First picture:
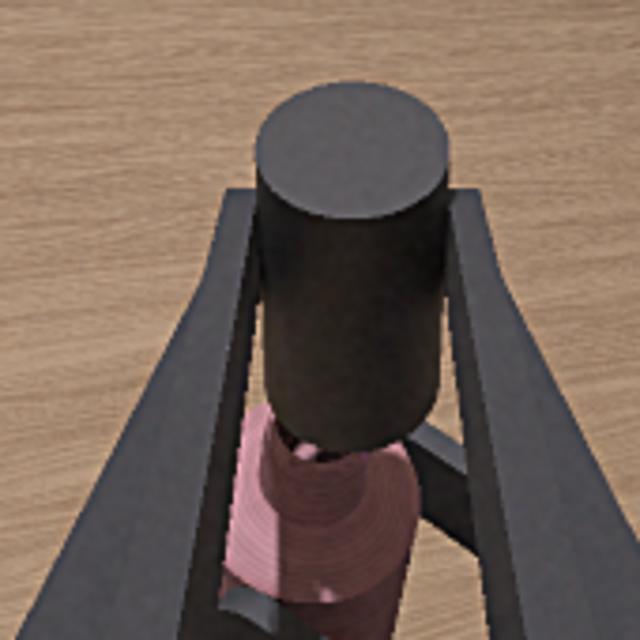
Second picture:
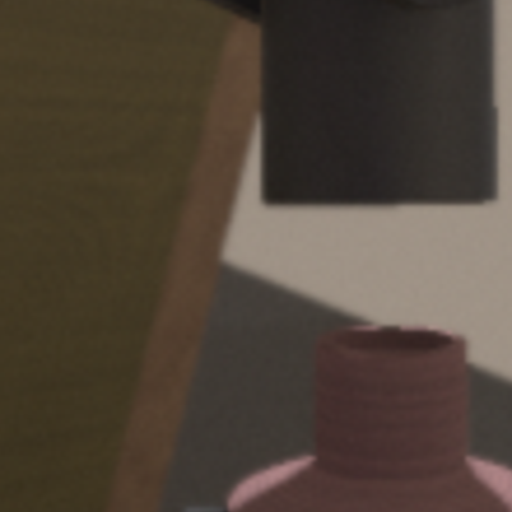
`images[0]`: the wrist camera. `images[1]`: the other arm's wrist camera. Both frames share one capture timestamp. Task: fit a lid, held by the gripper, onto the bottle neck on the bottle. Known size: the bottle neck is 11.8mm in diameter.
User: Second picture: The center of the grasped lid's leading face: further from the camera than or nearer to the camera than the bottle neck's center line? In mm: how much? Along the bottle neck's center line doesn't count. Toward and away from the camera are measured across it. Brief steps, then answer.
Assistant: The second picture: leading end at x=379, y=204, bottle neck at x=392, y=339
The first picture: leading end at x=352, y=377, bottle neck at x=320, y=421
Let g be the gap along the axis, d the offset away from the second picture's camera, and s the offset to the right in the second picture
s ≈ -1.1 mm
In the second picture it looks 10.0 mm out along the axis: 0.98 g + 0.2 d = 10.0
In the first picture it looks 2.4 mm across the axis (right is positive): -0.91 d + 0.42 s = 2.4
Solving: g = 10.8 mm, d = -3.1 mm
So: 3.1 mm nearer

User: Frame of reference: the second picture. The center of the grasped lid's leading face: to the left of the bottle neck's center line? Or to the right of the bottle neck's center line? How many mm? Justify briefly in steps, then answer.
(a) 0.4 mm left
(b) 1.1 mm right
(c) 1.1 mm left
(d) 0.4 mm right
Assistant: Leading end at x=379, y=204, bottle neck at x=392, y=339
Gap along the axis ≈ 10.8 mm
Pushed straight on, it lands at x=377, y=347
Its miss has a component of 15.0 px to the left
Scale that way ≈ 13.17 px/mm
Offset = 15.0 / 13.17 = 1.1 mm
So: c

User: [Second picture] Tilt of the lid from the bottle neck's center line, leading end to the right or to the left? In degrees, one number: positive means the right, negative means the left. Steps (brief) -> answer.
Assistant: Leading end at x=379, y=204
10 mm back along its center line: x=379, y=71
If it were straight, that would be at x=382, y=71
The difference has a component of 3.2 px to the left
At about 13.31 px/mm, that's 3.2 / 13.31 = 0.2 mm
Its back end leans asin(0.2 / 10) = 1° that way, so its leading end points to the right
So: 1

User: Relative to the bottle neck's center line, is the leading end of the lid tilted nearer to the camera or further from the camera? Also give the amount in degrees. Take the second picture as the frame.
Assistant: 6° nearer
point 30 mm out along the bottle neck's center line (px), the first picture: x=351, y=223
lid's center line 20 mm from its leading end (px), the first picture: x=352, y=233
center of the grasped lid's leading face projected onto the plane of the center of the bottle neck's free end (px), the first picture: x=340, y=444

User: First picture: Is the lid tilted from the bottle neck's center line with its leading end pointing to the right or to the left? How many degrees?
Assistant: 6° right

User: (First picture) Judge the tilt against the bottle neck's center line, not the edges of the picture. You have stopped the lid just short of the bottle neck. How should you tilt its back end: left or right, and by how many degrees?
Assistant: Right, 6°
